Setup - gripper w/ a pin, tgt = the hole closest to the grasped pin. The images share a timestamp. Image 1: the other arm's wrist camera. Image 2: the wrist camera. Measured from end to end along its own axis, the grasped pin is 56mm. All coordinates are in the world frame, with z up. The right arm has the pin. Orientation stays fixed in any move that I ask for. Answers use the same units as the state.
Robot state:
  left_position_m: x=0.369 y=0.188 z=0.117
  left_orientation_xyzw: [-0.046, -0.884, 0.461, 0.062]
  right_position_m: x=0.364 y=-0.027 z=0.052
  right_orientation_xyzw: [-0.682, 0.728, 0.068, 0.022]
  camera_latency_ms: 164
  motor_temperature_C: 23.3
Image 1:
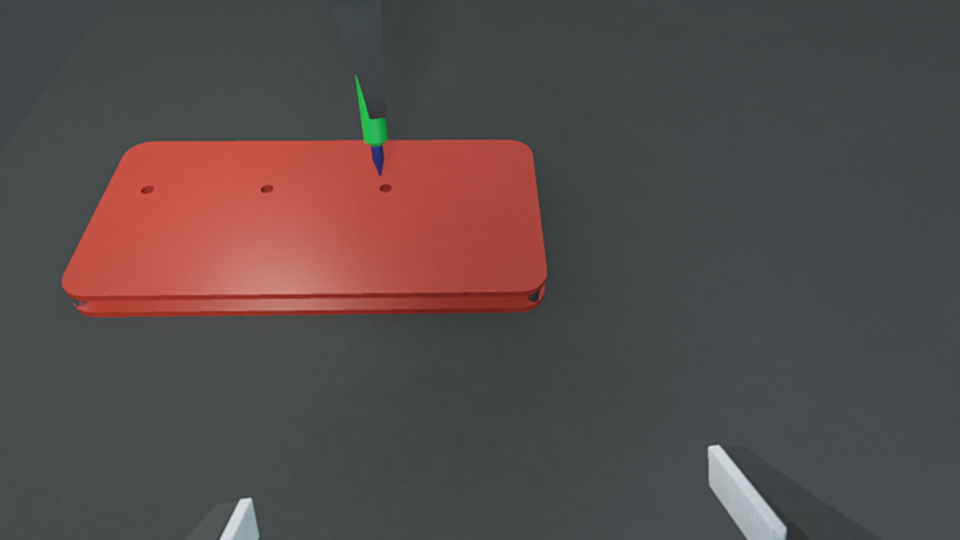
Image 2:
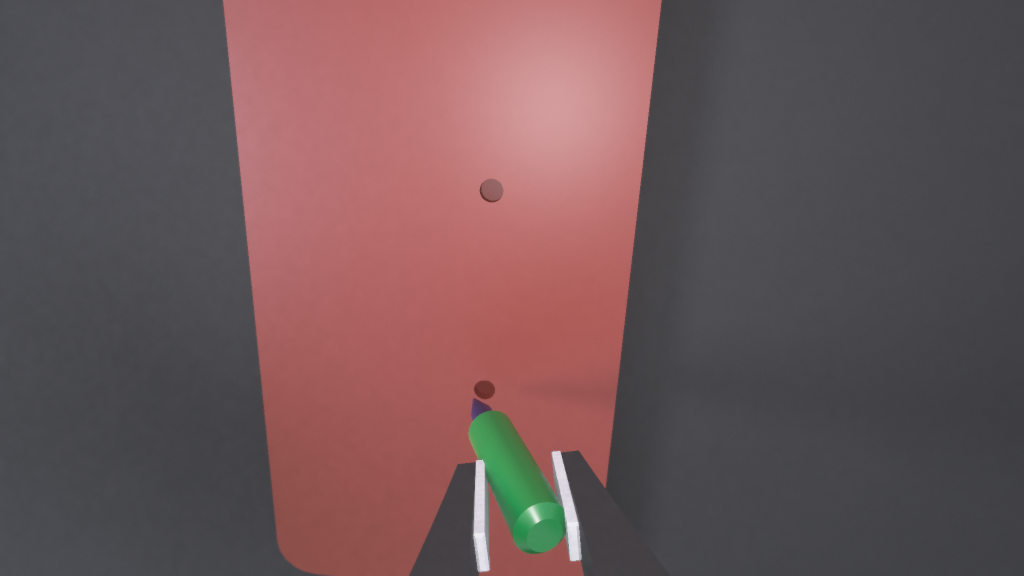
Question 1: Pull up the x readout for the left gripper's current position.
0.369
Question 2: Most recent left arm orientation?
[-0.046, -0.884, 0.461, 0.062]
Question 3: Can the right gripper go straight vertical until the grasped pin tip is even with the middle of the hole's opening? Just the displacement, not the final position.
x=0.000 y=0.000 z=-0.009
